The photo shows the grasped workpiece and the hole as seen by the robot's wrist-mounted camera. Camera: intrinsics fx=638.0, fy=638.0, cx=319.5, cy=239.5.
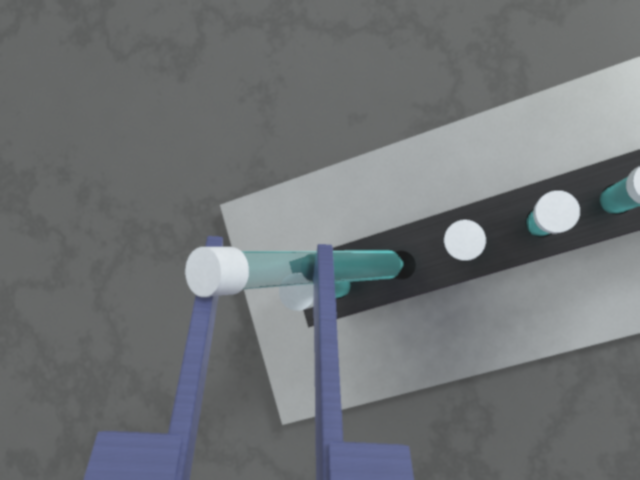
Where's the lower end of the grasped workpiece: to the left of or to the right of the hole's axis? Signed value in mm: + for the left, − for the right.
-1
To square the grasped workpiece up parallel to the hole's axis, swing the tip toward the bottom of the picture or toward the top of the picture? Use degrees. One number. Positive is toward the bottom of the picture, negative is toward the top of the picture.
1
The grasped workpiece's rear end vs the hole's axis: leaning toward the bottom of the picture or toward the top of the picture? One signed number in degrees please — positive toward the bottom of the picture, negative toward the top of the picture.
1
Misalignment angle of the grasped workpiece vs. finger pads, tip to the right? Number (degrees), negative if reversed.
39
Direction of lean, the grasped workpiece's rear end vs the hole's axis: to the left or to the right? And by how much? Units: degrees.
Left, 20 degrees
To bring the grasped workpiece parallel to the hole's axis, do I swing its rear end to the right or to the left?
Right
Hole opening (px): (401, 265)
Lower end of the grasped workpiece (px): (400, 264)
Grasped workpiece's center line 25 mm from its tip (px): (359, 265)
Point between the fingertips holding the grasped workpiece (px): (269, 257)
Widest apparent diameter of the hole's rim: 29 px
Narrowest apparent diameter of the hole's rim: 29 px
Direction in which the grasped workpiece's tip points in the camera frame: [0.57, 0.01, 0.82]
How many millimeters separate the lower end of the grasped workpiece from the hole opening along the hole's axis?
Can't tell exactly from nearly end-on: roughly 8 to 31 mm. A side view would settle it.
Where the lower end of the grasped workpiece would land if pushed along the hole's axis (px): (405, 263)
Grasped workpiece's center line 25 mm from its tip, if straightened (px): (388, 264)
